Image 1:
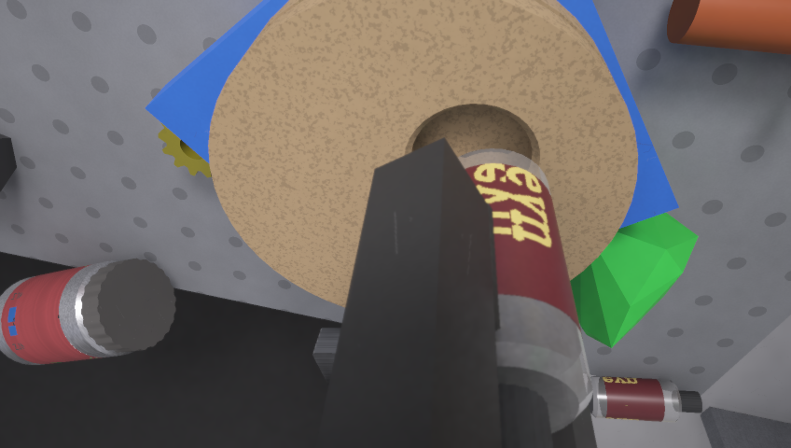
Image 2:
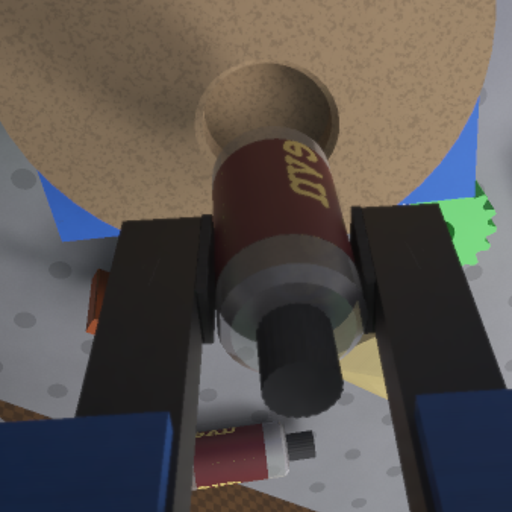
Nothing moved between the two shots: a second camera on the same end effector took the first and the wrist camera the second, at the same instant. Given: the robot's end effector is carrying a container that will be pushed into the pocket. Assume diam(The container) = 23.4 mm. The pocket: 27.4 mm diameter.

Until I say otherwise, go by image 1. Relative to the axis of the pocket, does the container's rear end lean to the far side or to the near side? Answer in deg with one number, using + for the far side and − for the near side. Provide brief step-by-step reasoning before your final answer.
If it were straight, the container would be seen about 41° from end-on
It's seen about 38° from end-on
Its rear end leans 41 - 38 = 3° to the near side, so its leading end points to the far side
So: -3
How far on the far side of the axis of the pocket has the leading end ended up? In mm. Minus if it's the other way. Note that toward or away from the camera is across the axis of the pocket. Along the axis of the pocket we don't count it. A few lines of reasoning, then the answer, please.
Image 1: leading end at (488, 192), pocket at (470, 163)
Image 2: leading end at (270, 173), pocket at (267, 128)
Let g be the gap along the axis, d the offset away from image 1's camera, and s the offset to the right in image 1
s ≈ 3.5 mm
In image 1 it looks 6.1 mm out along the axis: 0.6 g + 0.8 d - 0.02 s = 6.1
In image 2 it looks 0.3 mm across the axis (right is positive): -0.93 d - 0.37 s = 0.3
Solving: g = 12.6 mm, d = -1.7 mm
So: -1.7
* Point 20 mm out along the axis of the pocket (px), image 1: (472, 224)
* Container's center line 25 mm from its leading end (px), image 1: (494, 283)
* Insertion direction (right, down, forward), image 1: [0.09, -0.70, 0.71]
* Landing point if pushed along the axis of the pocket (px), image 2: (269, 144)
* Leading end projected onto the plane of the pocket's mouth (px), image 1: (486, 156)
